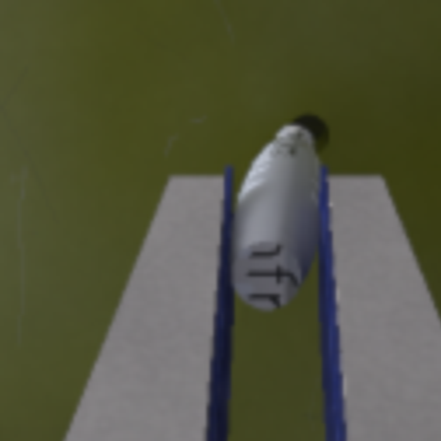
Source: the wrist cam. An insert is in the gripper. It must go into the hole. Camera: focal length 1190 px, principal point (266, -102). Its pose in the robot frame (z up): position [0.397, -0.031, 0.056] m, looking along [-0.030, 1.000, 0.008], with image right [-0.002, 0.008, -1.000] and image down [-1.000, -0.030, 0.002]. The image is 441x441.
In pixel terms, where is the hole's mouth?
(308, 135)
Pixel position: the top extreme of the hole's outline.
(308, 113)
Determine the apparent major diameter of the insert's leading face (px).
39 px
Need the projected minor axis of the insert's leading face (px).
38 px
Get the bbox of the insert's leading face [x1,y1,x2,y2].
[275, 125, 313, 163]
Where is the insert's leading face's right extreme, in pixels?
(313, 144)
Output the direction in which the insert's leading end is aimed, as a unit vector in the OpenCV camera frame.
[0.08, -0.06, 1.00]
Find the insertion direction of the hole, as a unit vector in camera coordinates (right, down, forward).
[0.01, -0.03, 1.00]
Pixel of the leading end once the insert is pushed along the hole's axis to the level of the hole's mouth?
(293, 135)
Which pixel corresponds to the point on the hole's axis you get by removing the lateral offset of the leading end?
(309, 144)
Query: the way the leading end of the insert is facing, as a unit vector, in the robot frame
[0.03, 1.00, -0.07]
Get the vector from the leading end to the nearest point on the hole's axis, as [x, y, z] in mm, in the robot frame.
[0.0, 0.0, -1.7]
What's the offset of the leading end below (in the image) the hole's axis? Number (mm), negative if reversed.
0.0
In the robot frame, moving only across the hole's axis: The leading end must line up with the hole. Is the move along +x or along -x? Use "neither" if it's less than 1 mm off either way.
neither
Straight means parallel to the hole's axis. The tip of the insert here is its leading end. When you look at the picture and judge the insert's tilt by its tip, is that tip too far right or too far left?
The tip is too far right.
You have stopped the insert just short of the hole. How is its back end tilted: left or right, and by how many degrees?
Left, 4.1°
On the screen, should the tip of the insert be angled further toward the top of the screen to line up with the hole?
No
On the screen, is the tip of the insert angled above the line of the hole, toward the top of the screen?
Yes
